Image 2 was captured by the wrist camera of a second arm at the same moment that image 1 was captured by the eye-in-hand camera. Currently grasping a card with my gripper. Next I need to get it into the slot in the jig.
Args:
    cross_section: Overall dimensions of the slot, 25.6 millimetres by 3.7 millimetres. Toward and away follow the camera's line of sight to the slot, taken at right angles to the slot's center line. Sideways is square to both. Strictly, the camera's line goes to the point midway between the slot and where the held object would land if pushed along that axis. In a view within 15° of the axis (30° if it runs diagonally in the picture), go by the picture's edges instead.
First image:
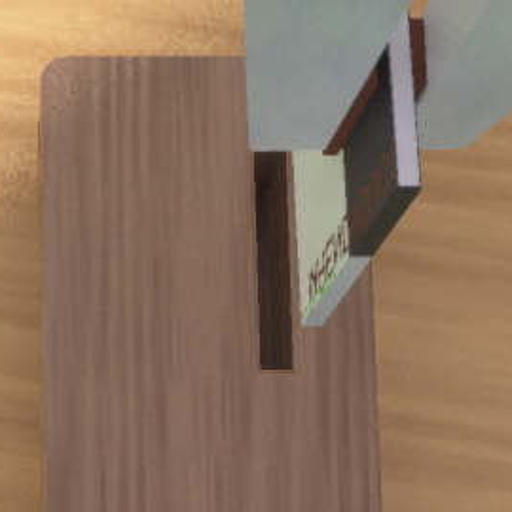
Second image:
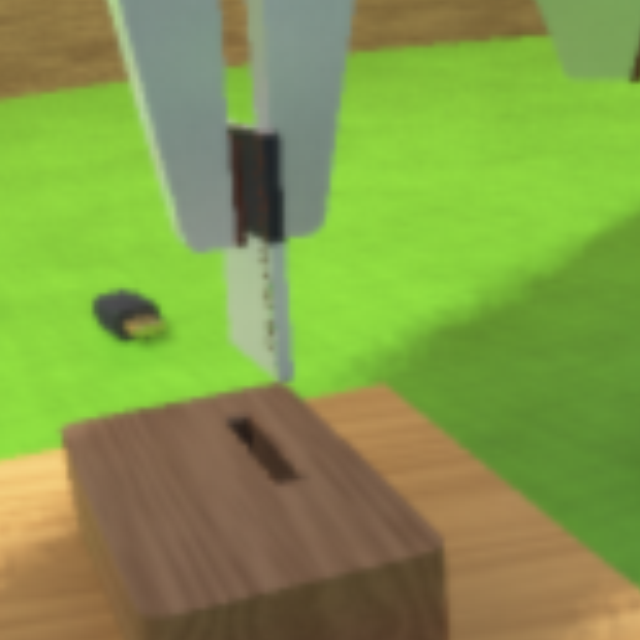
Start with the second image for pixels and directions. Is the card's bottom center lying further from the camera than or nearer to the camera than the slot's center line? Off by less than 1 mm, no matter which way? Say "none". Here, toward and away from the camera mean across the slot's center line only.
none
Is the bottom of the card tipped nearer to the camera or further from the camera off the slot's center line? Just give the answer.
Nearer
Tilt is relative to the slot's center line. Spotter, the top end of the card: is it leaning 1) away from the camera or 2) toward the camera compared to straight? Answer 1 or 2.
1
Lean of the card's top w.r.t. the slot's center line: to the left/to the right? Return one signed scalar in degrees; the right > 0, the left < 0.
1
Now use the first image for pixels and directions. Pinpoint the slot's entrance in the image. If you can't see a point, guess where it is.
(274,257)
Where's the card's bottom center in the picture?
(305,216)
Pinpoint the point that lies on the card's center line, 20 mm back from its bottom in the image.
(359,123)
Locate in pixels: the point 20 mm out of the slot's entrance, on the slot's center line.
(311,189)
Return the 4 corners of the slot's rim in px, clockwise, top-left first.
(254,149), (286,148), (294,368), (261,368)
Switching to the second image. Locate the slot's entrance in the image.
(262,445)
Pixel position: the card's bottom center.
(260,360)
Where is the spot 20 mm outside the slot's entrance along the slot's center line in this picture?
(248,309)
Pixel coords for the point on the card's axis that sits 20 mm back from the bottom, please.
(250,215)
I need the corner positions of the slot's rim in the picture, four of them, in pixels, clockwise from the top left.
(226,418), (249,413), (303,476), (277,482)
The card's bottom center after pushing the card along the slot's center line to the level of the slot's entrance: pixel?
(268,444)
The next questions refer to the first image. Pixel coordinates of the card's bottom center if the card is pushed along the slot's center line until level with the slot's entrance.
(282,257)
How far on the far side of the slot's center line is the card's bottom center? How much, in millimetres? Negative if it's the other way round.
0.5
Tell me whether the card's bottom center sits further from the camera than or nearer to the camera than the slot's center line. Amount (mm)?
Further, 0.5 mm
